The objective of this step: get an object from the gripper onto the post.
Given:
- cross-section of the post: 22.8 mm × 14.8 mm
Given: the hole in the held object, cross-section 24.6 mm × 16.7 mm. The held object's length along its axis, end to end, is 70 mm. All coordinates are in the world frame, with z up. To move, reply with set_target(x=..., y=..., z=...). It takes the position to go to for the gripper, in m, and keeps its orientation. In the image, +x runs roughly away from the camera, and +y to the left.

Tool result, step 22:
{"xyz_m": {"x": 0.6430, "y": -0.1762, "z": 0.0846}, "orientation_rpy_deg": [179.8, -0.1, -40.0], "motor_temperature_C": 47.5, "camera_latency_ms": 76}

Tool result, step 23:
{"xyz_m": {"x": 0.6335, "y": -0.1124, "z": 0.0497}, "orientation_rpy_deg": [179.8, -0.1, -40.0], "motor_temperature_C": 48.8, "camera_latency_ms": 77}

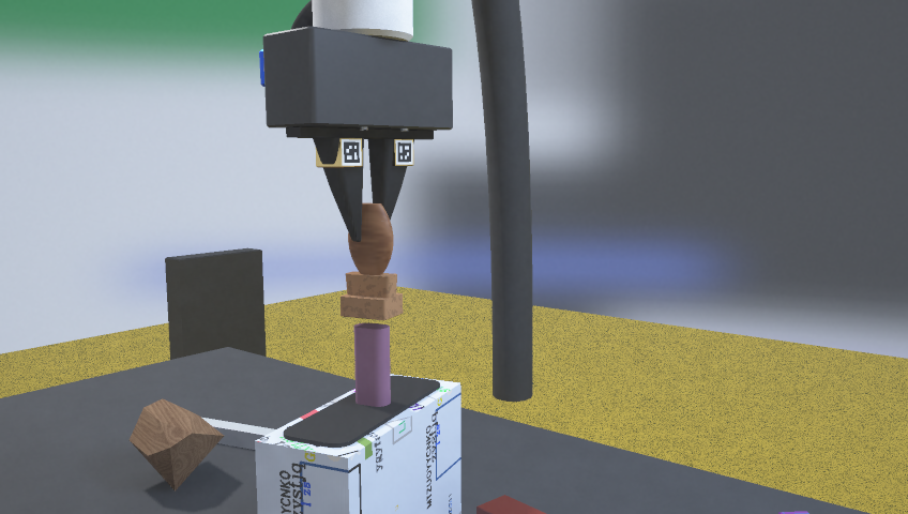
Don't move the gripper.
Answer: set_target(x=0.6335, y=-0.1124, z=0.0497)
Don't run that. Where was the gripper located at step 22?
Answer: {"x": 0.6430, "y": -0.1762, "z": 0.0846}
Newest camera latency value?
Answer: 77 ms
